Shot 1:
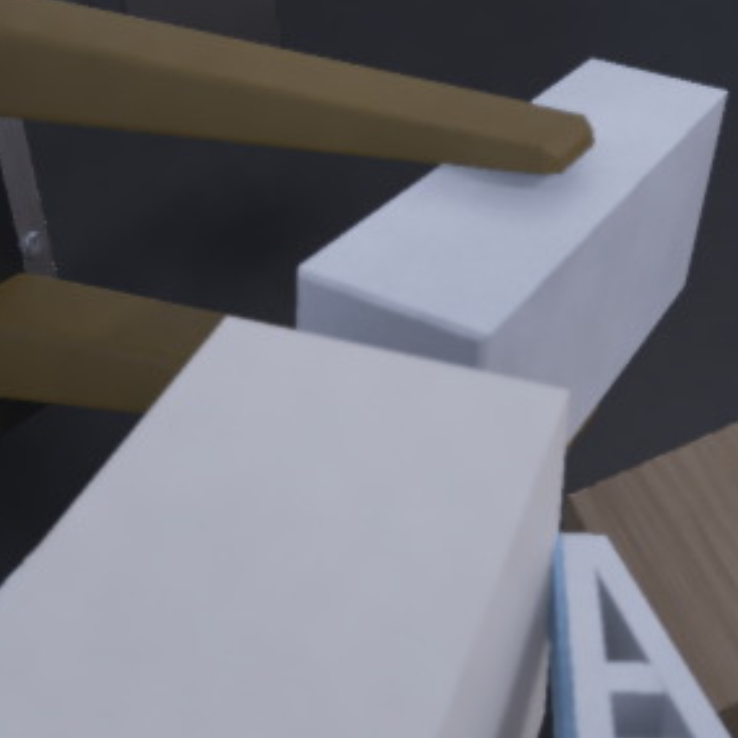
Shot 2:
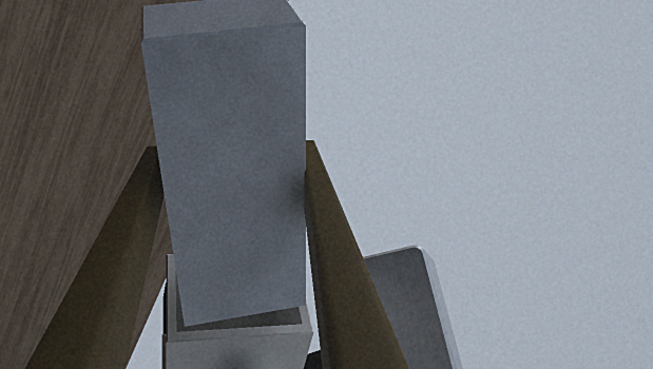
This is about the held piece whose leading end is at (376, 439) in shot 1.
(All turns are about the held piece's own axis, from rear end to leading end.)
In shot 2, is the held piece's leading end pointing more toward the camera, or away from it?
Away

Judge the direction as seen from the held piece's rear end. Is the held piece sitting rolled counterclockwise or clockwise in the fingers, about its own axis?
Counterclockwise
